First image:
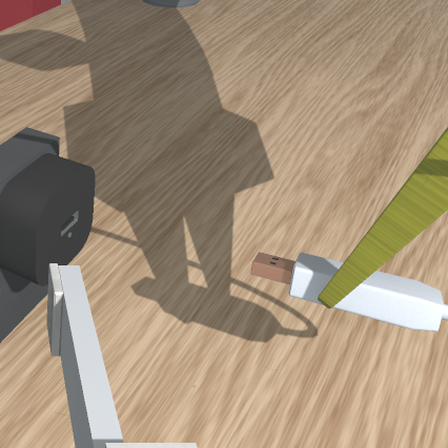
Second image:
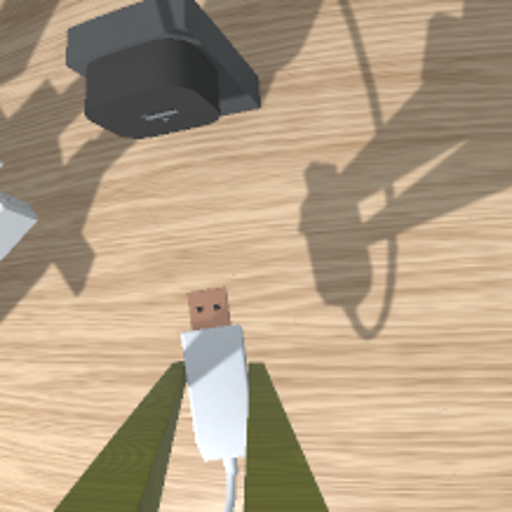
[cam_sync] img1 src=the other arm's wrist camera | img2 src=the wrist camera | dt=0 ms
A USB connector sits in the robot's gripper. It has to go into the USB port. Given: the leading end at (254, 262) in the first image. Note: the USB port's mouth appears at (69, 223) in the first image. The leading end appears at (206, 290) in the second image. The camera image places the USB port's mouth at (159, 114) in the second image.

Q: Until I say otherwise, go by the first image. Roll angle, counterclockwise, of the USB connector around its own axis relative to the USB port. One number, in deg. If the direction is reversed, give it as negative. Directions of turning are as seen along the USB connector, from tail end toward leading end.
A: -18
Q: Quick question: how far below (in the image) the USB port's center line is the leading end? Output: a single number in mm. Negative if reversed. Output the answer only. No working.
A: -9.6
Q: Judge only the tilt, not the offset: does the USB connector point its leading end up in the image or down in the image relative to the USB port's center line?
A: down
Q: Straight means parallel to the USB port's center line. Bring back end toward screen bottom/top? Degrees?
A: Toward screen bottom, 6°
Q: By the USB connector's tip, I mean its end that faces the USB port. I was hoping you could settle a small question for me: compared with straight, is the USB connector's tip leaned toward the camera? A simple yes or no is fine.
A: Yes
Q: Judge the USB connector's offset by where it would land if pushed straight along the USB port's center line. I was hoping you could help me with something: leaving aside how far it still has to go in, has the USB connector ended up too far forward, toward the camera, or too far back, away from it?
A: back
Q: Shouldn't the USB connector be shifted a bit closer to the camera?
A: Yes
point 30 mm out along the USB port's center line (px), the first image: (146, 252)
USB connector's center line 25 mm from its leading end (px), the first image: (339, 284)
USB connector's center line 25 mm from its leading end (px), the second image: (217, 371)
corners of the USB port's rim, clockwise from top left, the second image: (139, 115), (171, 107), (178, 112), (146, 120)
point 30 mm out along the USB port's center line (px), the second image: (161, 198)
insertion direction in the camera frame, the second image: [-0.07, -1.00, 0.03]
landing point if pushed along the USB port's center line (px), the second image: (196, 104)
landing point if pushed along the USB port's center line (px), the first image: (89, 202)
